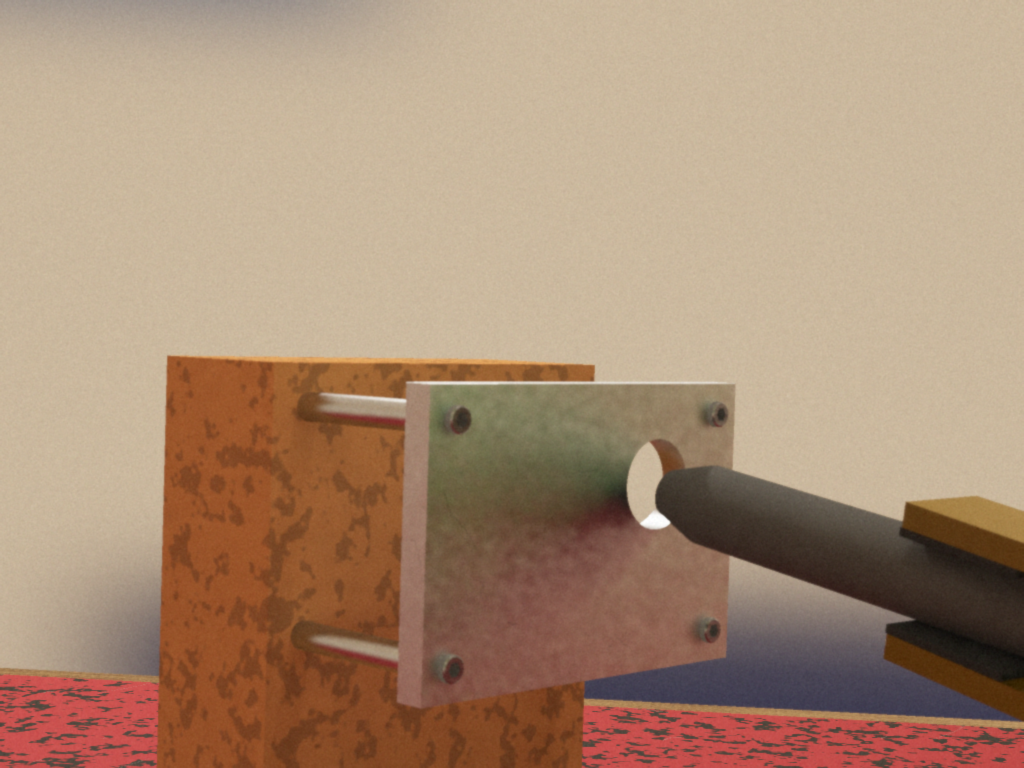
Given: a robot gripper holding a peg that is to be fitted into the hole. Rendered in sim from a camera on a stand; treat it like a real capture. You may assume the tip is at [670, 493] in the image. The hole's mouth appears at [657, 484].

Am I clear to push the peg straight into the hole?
No. Swing the peg's rear end 9° toward the top of the picture, pivoting on its tip. Shift the peg 1.3 mm toward the top of the picture and 1.4 mm toward the viewer. Then push it straight in.
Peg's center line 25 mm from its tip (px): [785, 530]
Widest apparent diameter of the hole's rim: 90 px
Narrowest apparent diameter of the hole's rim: 59 px
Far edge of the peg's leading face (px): [685, 494]
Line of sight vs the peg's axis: 51°
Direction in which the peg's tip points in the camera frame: [-0.69, -0.20, 0.70]
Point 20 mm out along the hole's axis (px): [749, 494]
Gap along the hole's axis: 2.1 mm
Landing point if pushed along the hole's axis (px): [661, 491]
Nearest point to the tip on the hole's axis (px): [666, 485]
